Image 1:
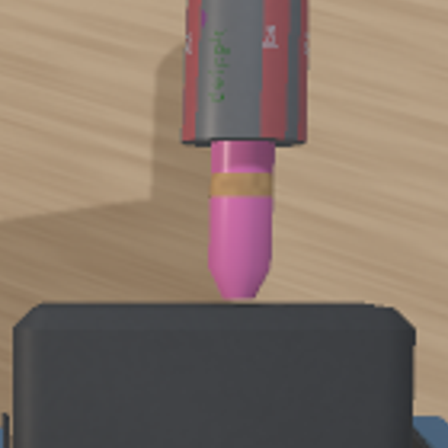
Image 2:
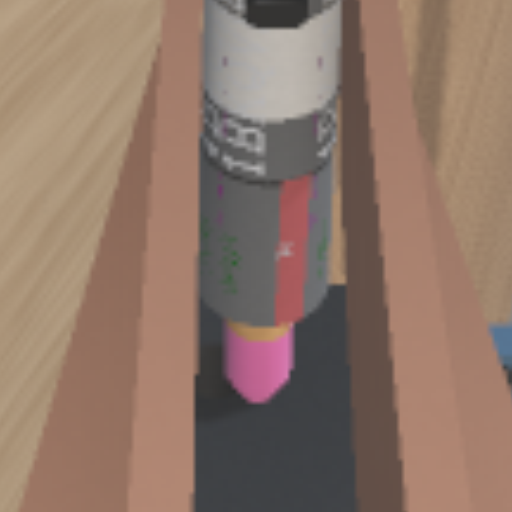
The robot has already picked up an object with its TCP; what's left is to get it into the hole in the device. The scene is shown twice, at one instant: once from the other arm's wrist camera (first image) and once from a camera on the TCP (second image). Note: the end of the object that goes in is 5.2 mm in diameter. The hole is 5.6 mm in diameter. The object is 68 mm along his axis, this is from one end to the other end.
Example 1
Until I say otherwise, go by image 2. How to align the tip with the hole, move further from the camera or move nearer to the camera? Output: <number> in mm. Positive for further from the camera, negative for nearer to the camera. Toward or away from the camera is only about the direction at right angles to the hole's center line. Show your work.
Image 2: tip at [256, 389], hole at [214, 370]
Image 1: tip at [238, 298], hole at [260, 304]
Let g be the gap along the axis, d the offset away from image 2's camera, and s the offset to the right in image 2
s ≈ 3.4 mm
In image 2 it looks -1.2 mm out along the axis: 0.64 g + 0.77 d - 0.01 s = -1.2
In image 1 it looks 0.5 mm out along the axis: 1.0 g - 0.03 s = 0.5
Solving: g = 0.6 mm, d = -2.0 mm
Answer: 2.0
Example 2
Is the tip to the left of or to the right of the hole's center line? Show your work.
Tip at [256, 389], hole at [214, 370]
Gap along the axis ≈ 0.6 mm
Pushed straight in, it lands at [256, 393]
Its miss has a component of 43.1 px to the right
Scale that way ≈ 12.58 px/mm
Offset = 43.1 / 12.58 = 3.4 mm
Answer: right
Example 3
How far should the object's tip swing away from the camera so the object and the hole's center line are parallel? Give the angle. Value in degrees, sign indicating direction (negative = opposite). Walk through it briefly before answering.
Tip at [256, 389]
30 mm back along its center line: [268, 104]
If it were straight, that would be at [273, 108]
The difference has a component of 4.6 px further from the camera
At about 9.79 px/mm, that's 4.6 / 9.79 = 0.5 mm
Its back end leans asin(0.5 / 30) = 1° that way, so its tip points nearer to the camera
Answer: 1
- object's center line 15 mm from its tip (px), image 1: [244, 116]
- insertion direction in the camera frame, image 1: [0.00, 0.99, 0.12]
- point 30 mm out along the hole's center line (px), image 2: [226, 92]
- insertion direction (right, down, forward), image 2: [-0.02, 0.84, 0.54]
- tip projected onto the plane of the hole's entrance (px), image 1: [238, 305]
